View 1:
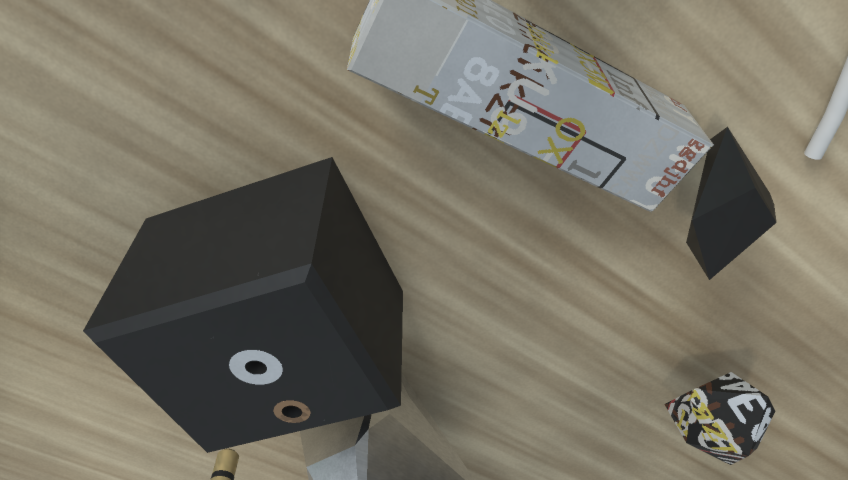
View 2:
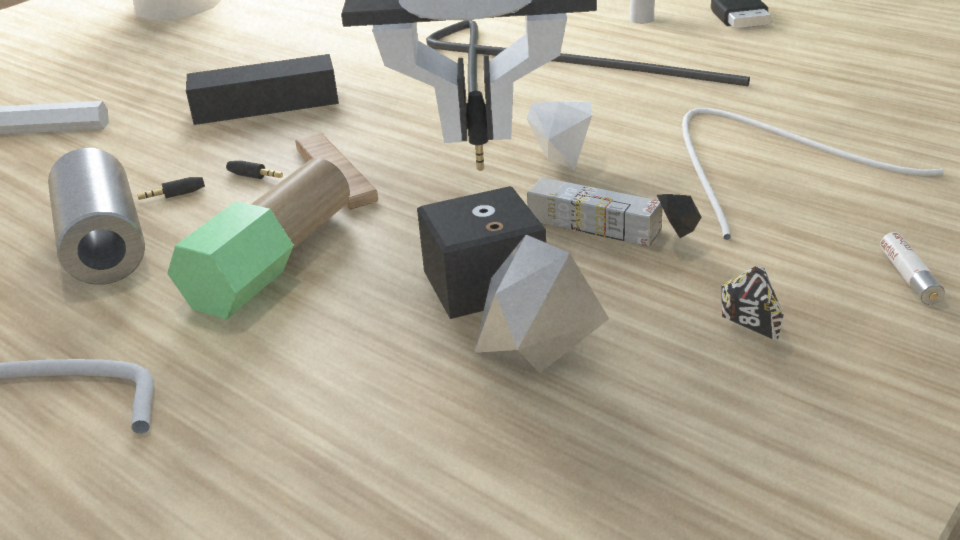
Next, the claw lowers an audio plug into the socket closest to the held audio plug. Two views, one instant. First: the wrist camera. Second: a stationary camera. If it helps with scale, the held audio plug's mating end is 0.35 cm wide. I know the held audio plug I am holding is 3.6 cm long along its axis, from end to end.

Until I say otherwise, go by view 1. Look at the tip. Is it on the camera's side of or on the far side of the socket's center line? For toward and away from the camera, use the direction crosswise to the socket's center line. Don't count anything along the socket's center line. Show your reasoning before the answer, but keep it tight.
View 1: tip at (229, 452), socket at (256, 367)
View 2: tip at (480, 169), socket at (483, 210)
Let g be the gap along the axis, d the offset away from view 1's camera, and s the offset to the right in view 1
s ≈ -0.9 mm
In view 1 it looks 14.2 mm out along the axis: 0.78 g + 0.62 d = 14.2
In view 2 it looks 18.2 mm out along the axis: 0.86 g - 0.47 d - 0.19 s = 18.2
Solving: g = 19.8 mm, d = -2.1 mm
Final answer: camera's side
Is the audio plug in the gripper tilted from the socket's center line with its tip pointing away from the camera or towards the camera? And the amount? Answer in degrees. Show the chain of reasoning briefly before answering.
If it were straight, the audio plug would be seen about 59° from end-on
It's seen about 59° from end-on
Its tail end leans 59 - 59 = 0°
Final answer: 0 deg
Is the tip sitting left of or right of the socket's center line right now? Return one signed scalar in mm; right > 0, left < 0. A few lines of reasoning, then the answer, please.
Tip at (229, 452), socket at (256, 367)
Gap along the axis ≈ 19.8 mm
Pushed straight in, it lands at (253, 359)
Its miss has a component of 4.6 px left
Scale that way ≈ 5.37 px/mm
Offset = 4.6 / 5.37 = 0.9 mm
Final answer: -0.9
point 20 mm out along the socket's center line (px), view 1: (232, 461)
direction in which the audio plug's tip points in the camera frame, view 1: [-0.01, -0.62, 0.78]
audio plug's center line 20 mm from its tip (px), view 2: (477, 128)
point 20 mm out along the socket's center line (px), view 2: (480, 171)
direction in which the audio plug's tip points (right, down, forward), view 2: [0.06, 0.83, 0.55]
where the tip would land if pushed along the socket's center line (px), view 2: (483, 208)
